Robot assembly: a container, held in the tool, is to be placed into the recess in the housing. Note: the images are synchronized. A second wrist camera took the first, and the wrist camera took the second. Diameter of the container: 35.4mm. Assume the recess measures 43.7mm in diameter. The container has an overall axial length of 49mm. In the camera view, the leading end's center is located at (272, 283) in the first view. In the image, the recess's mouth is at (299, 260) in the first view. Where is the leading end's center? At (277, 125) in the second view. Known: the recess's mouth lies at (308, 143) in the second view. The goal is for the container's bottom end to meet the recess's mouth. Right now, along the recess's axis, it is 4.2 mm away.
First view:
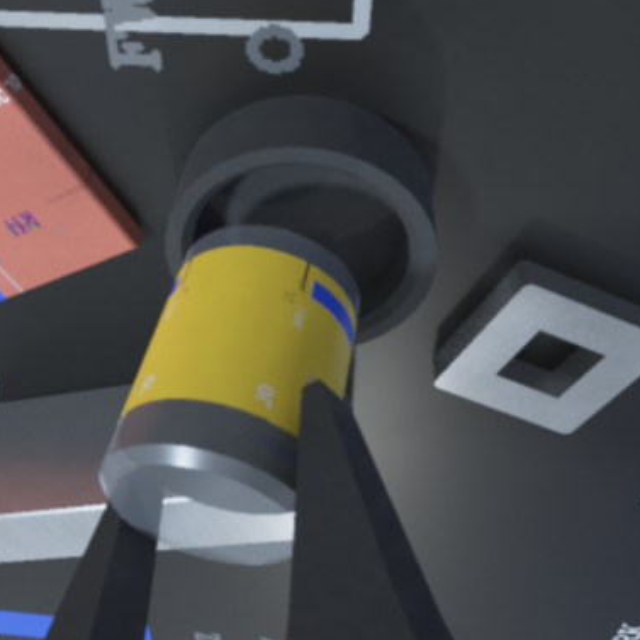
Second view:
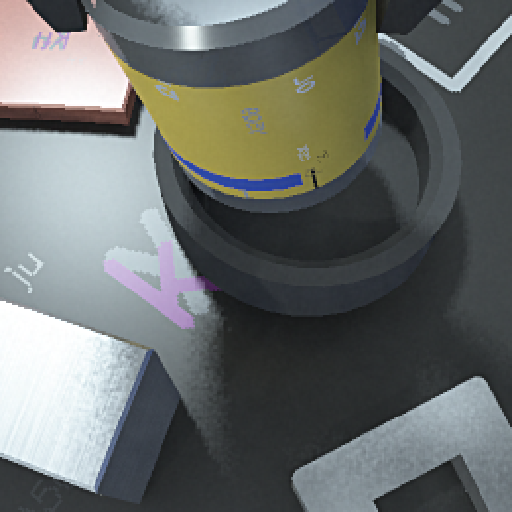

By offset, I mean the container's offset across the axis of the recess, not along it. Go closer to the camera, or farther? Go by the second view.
Closer.
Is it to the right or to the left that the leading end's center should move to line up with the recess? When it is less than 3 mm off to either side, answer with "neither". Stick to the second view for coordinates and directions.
right
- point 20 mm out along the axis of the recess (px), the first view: (291, 335)
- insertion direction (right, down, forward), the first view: [0.10, -0.64, 0.76]
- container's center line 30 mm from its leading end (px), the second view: (244, 20)
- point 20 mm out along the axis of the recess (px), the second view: (315, 81)
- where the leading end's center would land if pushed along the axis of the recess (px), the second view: (276, 137)
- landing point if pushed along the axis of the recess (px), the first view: (274, 268)
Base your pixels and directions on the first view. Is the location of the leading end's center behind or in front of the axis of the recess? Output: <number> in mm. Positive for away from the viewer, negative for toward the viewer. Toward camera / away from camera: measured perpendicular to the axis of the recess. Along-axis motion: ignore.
2.9
